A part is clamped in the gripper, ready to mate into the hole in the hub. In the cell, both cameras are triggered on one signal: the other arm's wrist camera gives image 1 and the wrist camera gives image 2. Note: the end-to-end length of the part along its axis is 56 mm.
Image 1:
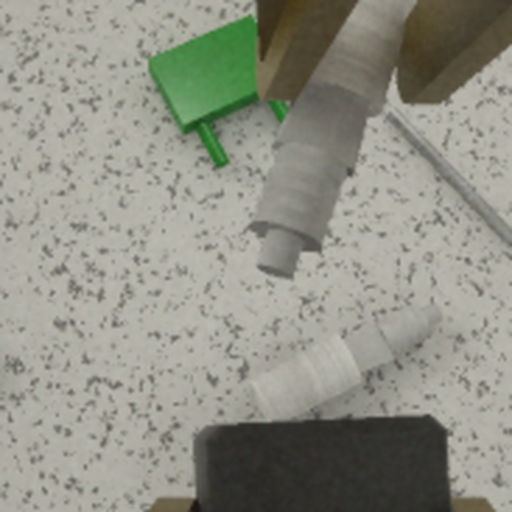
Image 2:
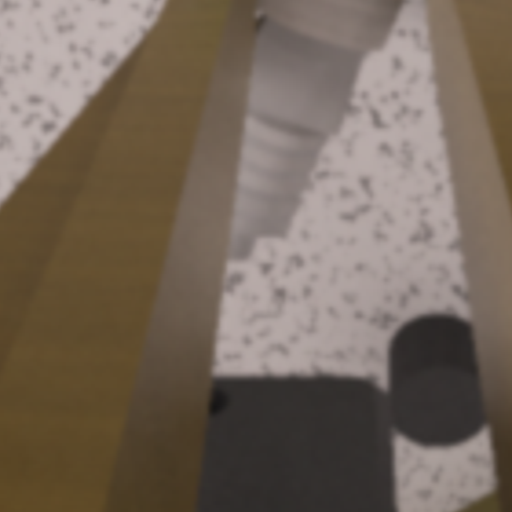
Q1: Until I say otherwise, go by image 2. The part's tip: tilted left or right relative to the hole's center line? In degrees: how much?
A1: left, 21°
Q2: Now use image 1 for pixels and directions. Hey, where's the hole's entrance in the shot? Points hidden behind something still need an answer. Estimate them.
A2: (255, 423)
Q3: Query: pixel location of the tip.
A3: (274, 272)
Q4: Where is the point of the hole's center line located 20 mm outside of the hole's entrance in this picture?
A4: (249, 281)
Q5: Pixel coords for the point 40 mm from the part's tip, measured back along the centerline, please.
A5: (356, 33)
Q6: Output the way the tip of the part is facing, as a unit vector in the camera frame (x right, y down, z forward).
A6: [-0.30, 0.94, -0.17]
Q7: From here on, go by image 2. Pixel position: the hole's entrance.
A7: (204, 401)
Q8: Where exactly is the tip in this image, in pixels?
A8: (226, 248)
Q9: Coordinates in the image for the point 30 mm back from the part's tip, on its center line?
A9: (322, 11)
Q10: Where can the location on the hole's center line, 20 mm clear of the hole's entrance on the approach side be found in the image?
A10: (194, 261)
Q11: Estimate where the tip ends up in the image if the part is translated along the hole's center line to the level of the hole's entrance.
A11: (235, 397)
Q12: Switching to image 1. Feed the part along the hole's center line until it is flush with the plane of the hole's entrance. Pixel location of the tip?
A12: (280, 422)
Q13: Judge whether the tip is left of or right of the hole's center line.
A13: right
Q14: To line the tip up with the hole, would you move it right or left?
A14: left
